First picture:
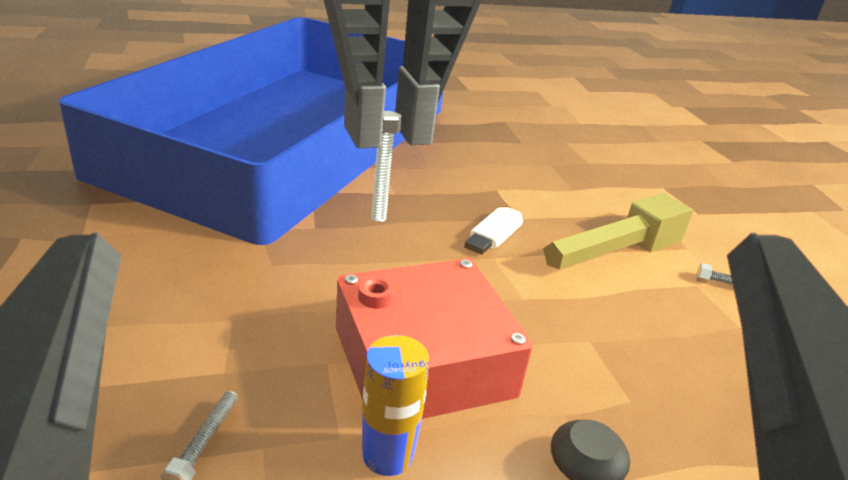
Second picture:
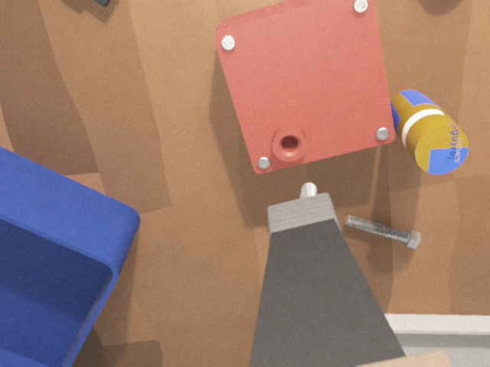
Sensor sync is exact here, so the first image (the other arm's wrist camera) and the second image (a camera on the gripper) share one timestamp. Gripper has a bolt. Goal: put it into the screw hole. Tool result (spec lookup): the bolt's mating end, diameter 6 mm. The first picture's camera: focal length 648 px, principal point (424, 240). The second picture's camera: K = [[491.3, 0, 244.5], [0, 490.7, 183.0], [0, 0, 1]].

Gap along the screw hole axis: 37.2 mm
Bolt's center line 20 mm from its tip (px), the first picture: (382, 170)
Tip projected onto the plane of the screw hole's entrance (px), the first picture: (372, 293)
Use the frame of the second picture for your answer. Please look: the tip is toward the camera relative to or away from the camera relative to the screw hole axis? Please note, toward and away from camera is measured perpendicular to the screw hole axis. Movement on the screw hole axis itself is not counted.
Away
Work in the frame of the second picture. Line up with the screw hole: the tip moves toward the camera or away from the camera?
Toward
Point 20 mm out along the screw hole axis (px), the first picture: (379, 247)
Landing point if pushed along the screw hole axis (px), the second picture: (301, 149)
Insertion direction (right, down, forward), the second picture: [0.03, -0.47, 0.88]
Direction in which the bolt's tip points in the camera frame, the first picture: [-0.11, 0.90, 0.43]
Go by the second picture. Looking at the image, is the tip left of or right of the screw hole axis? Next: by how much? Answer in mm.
Right, 4.9 mm
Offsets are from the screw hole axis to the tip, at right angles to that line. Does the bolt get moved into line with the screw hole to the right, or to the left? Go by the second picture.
left
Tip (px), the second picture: (309, 189)
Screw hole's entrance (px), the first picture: (376, 286)
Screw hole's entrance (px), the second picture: (289, 145)
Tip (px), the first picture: (378, 218)
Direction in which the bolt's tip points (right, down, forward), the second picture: [0.15, -0.44, 0.88]
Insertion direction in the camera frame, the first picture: [-0.10, 0.83, 0.54]
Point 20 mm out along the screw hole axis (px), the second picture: (292, 165)
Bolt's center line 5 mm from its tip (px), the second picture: (308, 195)
